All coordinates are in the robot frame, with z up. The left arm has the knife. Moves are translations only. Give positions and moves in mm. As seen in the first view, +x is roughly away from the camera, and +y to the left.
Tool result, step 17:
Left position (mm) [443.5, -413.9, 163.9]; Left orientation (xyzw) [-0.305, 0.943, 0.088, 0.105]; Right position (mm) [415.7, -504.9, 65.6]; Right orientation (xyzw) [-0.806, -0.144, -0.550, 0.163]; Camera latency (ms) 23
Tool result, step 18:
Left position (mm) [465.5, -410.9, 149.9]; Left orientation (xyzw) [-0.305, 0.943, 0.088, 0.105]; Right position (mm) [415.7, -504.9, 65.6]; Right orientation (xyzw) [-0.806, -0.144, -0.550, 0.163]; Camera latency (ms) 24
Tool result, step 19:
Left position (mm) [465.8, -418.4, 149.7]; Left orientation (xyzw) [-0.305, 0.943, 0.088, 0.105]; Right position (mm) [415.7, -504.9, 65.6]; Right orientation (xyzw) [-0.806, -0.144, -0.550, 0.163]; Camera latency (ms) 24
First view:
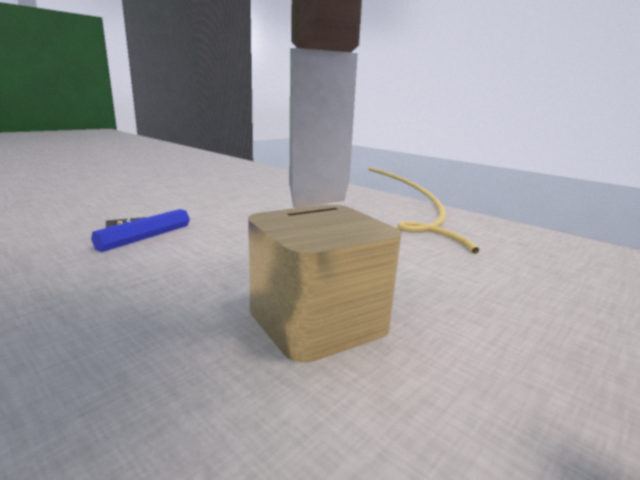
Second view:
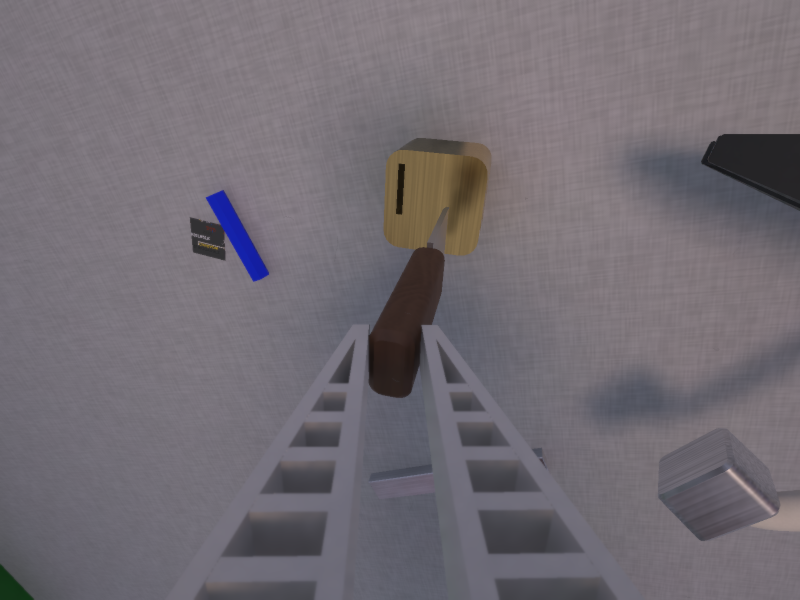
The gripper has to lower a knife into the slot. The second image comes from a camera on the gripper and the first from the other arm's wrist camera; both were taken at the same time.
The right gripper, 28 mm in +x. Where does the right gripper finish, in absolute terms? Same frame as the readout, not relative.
[443.7, -504.9, 65.6]
